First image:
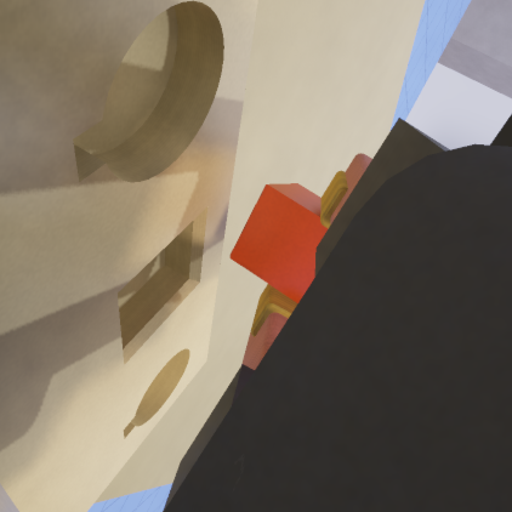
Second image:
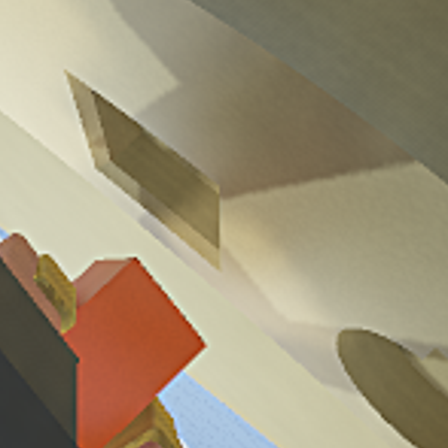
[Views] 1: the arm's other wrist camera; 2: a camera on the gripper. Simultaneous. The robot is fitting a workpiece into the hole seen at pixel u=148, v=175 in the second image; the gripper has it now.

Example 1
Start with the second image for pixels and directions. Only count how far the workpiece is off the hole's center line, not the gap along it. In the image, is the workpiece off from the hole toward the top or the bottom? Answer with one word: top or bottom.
bottom
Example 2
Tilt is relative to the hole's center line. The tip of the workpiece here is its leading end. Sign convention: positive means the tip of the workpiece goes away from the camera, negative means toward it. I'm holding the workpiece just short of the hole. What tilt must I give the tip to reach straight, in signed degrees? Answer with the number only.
-4.3
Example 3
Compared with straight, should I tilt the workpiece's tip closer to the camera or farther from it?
Closer to the camera.
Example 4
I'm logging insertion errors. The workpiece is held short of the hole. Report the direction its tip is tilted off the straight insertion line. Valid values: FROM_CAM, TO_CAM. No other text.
FROM_CAM
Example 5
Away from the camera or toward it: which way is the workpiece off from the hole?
away
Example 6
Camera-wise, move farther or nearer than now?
Nearer
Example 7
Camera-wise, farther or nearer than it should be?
Farther
